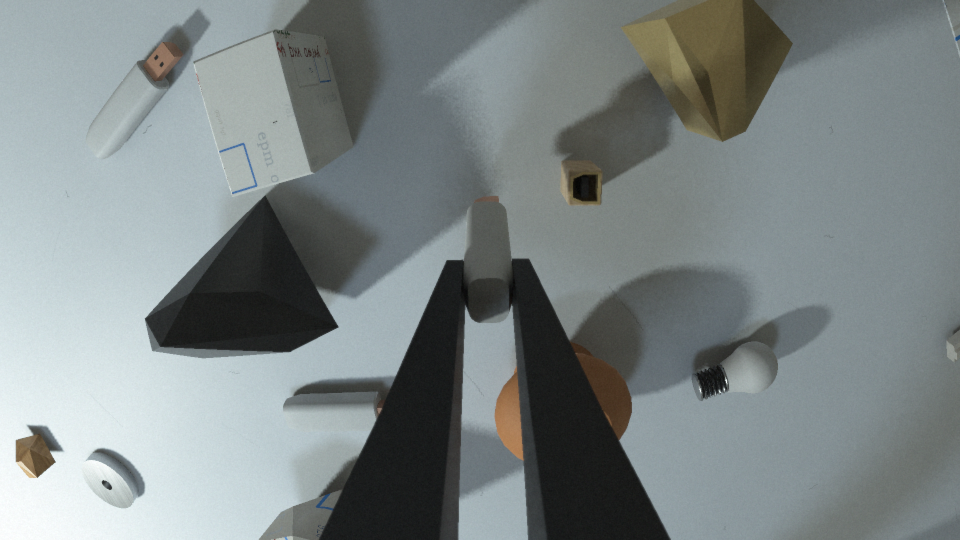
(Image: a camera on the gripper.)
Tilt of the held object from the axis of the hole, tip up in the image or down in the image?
Up
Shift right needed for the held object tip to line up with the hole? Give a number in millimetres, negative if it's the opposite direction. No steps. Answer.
+30.1
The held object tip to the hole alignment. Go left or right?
Right
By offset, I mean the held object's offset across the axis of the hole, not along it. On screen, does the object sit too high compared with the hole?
No
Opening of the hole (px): [585, 188]
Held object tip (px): [486, 208]
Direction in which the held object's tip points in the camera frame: [0.00, -0.50, 0.87]
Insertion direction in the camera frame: [0.01, -0.37, 0.93]
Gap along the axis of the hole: 0.7 mm
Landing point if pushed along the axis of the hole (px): [486, 207]
